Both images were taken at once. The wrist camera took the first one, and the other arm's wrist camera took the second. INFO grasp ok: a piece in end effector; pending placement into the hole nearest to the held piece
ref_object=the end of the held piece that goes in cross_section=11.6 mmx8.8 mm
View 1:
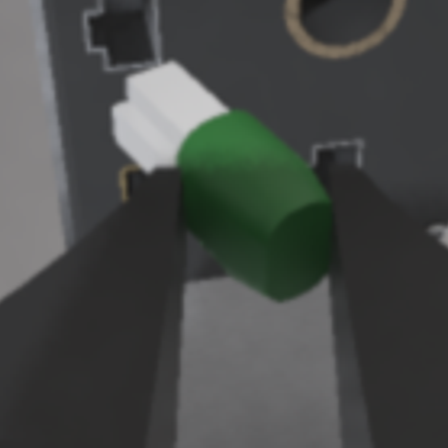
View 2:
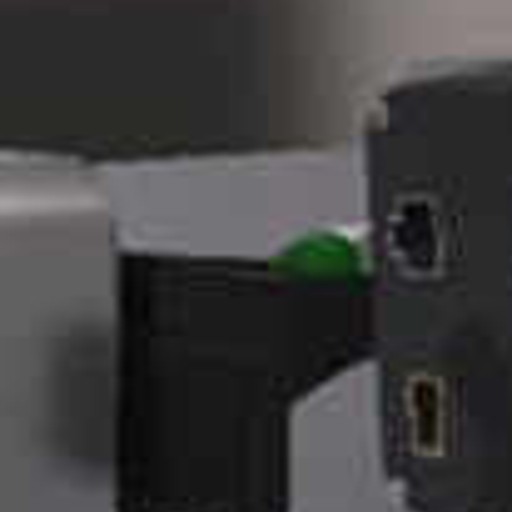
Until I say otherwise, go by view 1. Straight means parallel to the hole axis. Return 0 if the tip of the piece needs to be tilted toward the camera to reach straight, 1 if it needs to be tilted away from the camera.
1

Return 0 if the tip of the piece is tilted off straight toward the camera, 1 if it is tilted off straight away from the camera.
0

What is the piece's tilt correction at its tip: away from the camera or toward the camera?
The tip needs 4.0° away from the camera.

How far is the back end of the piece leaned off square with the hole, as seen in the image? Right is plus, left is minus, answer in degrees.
21.6°

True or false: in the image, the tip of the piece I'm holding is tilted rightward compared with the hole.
False
